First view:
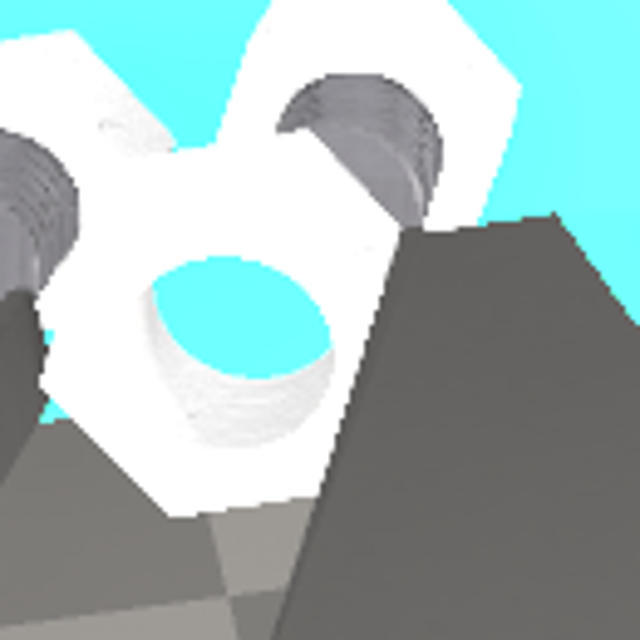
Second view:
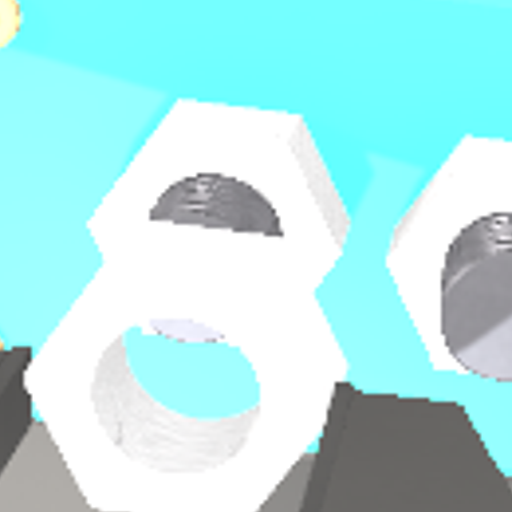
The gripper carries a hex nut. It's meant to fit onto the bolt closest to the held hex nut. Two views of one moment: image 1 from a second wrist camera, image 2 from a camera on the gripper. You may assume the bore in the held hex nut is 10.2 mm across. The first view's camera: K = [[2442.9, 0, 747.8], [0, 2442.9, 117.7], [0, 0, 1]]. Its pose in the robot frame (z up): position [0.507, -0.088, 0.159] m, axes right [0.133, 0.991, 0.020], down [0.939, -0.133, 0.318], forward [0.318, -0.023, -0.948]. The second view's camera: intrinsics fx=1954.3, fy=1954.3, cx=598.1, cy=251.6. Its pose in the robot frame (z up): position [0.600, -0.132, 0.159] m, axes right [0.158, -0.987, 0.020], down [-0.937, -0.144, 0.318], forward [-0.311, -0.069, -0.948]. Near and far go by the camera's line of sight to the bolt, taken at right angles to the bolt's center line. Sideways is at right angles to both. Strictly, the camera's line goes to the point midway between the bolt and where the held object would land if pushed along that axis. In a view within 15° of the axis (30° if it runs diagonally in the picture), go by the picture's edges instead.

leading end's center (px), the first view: (253, 287)
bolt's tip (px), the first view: (336, 207)
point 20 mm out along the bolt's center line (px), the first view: (278, 354)
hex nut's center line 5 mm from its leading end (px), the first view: (239, 326)
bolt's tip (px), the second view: (192, 281)
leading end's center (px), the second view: (204, 345)
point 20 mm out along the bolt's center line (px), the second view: (132, 393)
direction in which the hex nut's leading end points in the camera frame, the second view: [0.01, -0.32, 0.95]
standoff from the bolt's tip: 11.0 mm
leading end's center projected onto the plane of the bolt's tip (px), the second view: (231, 287)
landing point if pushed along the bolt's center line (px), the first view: (287, 212)
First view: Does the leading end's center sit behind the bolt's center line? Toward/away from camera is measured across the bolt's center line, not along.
yes
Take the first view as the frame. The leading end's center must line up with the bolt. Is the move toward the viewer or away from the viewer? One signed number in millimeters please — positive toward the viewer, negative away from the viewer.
1.4
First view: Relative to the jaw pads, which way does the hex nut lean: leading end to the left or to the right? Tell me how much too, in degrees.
left, 2°
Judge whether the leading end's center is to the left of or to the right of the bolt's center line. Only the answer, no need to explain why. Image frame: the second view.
right
